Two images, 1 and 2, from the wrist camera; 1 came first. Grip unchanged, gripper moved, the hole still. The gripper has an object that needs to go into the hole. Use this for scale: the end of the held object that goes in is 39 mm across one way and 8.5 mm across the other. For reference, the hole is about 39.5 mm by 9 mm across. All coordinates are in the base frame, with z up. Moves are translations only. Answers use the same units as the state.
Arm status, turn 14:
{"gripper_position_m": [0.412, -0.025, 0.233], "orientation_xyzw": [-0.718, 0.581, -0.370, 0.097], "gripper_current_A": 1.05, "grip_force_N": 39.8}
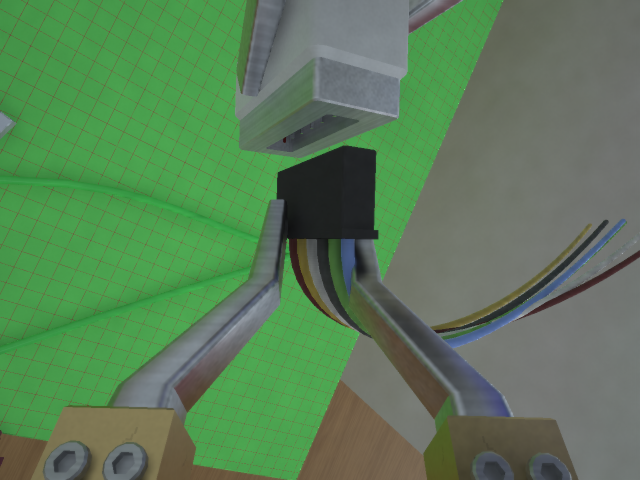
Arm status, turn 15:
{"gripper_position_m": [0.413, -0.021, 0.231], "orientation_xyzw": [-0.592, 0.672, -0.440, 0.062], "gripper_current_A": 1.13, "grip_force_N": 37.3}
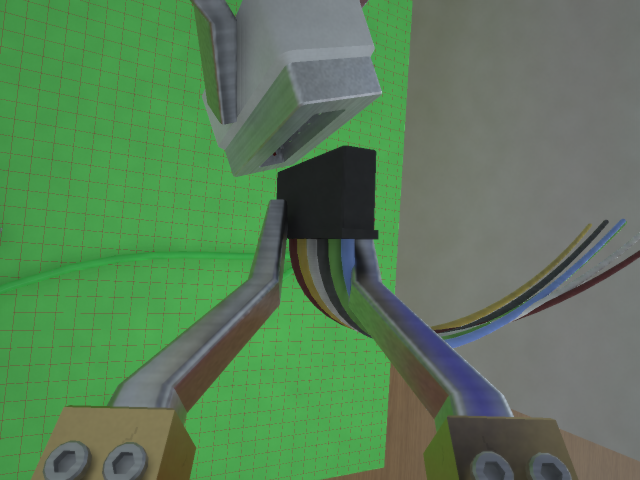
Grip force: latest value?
37.3 N
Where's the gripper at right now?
[0.413, -0.021, 0.231]
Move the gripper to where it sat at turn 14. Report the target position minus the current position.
[-0.001, -0.004, 0.002]
